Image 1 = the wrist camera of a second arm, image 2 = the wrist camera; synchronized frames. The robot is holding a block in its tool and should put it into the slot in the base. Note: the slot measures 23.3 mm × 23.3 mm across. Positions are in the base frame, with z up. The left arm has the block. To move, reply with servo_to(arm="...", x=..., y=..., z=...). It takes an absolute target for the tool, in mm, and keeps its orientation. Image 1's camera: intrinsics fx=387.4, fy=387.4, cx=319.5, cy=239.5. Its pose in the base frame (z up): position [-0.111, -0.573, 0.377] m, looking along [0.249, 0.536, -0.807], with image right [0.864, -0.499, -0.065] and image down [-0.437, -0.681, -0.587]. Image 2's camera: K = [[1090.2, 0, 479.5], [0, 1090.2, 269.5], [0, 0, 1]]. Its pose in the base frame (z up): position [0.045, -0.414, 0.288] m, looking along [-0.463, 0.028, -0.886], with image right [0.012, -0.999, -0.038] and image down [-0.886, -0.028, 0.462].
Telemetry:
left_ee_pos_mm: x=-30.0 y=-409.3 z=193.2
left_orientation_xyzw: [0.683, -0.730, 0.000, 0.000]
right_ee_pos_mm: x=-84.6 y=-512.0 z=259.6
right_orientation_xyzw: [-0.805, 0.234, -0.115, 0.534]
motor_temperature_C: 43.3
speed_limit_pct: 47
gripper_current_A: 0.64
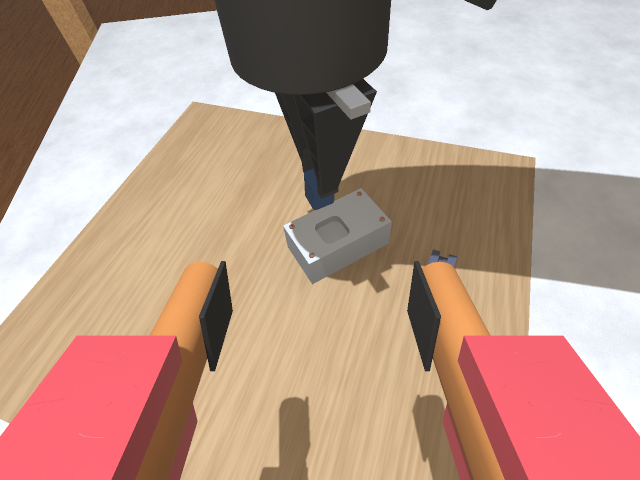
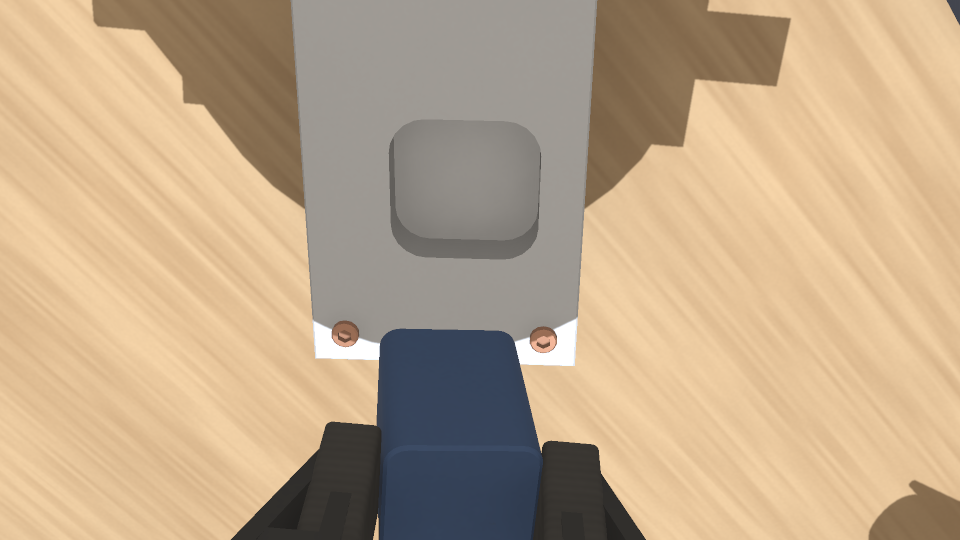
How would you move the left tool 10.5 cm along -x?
servo_to(arm="left", x=-135.0, y=-409.3, z=193.2)
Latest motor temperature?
43.3 C
